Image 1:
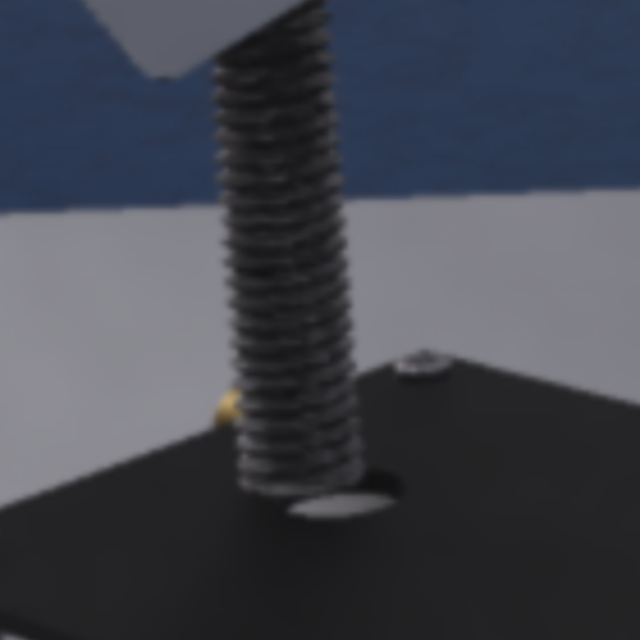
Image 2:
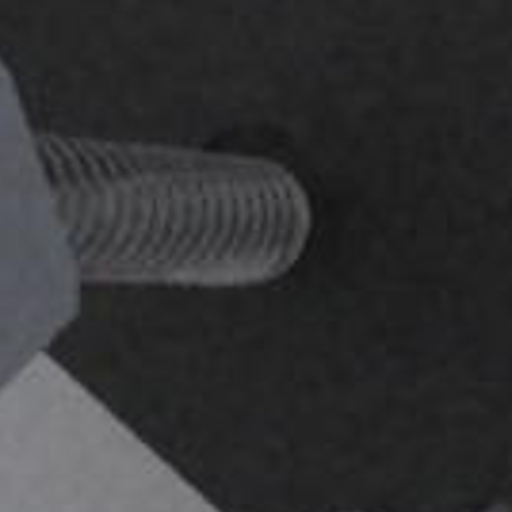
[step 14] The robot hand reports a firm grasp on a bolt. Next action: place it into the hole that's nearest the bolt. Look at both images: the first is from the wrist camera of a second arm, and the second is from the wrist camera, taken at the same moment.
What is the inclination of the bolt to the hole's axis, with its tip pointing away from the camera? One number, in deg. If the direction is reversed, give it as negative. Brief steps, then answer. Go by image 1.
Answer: If it were straight, the bolt would be seen about 70° from end-on
It's seen about 75° from end-on
Its tail end leans 75 - 70 = 5° away from the camera, so its tip points towards the camera
=> -5

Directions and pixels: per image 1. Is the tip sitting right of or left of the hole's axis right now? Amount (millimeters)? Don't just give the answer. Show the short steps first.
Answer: Tip at [302, 481], hole at [341, 491]
Gap along the axis ≈ 1.4 mm
Pushed straight in, it lands at [303, 498]
Its miss has a component of 38.0 px left
Scale that way ≈ 12.96 px/mm
Offset = 38.0 / 12.96 = 2.9 mm
=> left, 2.9 mm

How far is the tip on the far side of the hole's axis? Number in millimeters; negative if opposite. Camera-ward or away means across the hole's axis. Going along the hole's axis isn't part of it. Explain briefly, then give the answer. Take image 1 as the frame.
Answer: Image 1: tip at [302, 481], hole at [341, 491]
Image 2: tip at [253, 221], hole at [250, 187]
Let g be the gap along the axis, d the offset away from image 1's camera, and s the offset to the right in image 1
s ≈ -2.9 mm
In image 1 it looks 1.0 mm out along the axis: 0.94 g + 0.34 d = 1.0
In image 2 it looks -0.6 mm out along the axis: 0.52 g + 0.82 d + 0.22 s = -0.6
Solving: g = 1.4 mm, d = -0.8 mm
=> -0.8

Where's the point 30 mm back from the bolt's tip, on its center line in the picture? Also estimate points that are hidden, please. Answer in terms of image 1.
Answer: [274, 100]

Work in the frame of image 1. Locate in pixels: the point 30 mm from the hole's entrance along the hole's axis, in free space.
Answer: [313, 119]

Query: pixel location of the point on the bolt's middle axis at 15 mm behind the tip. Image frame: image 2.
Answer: [105, 210]

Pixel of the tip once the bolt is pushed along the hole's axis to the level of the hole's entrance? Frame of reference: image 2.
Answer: [264, 222]

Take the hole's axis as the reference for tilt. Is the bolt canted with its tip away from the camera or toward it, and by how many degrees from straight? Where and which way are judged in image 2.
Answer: Tip toward the camera, 4°

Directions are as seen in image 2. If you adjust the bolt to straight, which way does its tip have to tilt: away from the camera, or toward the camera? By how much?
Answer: Away from the camera, 4 degrees

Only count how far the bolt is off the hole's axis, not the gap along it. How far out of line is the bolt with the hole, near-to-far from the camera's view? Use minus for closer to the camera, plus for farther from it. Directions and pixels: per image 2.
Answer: -1.6 mm

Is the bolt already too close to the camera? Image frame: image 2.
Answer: Yes
